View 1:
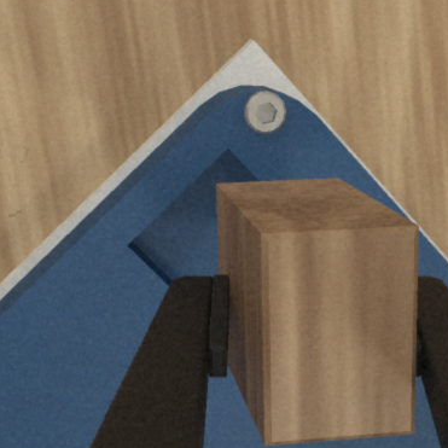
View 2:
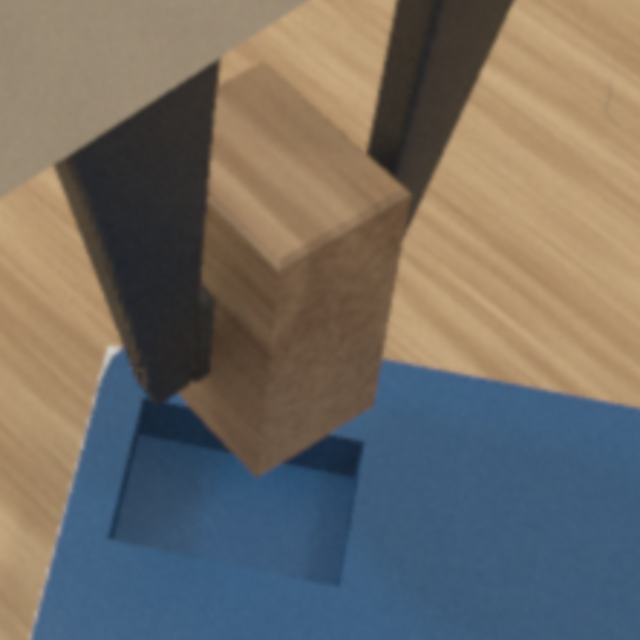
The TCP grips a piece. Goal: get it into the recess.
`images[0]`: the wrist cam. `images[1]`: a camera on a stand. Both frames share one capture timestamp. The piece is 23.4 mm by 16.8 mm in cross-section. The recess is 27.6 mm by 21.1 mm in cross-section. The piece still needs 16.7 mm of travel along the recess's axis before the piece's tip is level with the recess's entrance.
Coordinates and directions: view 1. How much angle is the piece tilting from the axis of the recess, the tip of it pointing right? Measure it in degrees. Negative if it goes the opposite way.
1
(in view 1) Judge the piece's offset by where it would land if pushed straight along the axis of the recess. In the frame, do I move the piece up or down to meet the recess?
down
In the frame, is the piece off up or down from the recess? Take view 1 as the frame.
up
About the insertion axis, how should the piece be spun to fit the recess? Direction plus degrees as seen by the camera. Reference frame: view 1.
CCW 42°
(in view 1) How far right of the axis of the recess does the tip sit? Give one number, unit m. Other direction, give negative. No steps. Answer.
0.003
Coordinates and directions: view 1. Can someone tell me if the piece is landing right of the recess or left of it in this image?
It's landing right of it.
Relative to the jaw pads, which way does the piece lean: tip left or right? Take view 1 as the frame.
left
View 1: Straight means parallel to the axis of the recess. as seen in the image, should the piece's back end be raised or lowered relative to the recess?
it should be lowered.
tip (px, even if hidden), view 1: (277, 263)
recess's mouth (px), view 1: (239, 259)
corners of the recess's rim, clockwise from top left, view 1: (127, 245), (228, 148), (346, 273), (249, 364)
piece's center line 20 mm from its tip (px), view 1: (308, 299)
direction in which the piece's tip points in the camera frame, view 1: [-0.16, -0.25, 0.95]
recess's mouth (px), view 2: (238, 489)
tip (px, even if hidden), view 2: (250, 377)
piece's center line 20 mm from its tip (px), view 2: (260, 265)
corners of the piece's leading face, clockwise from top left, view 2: (138, 347), (243, 287), (364, 408), (257, 474)
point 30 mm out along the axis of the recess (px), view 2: (263, 339)
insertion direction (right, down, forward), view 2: [0.00, 0.59, 0.81]
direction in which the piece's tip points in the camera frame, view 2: [0.03, 0.61, 0.79]
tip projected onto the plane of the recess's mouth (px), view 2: (237, 458)
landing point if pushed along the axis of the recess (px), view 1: (256, 236)
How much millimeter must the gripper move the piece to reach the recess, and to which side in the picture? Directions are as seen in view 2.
1 mm to the right
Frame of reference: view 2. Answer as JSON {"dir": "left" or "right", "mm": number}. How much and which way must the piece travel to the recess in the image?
{"dir": "right", "mm": 1}
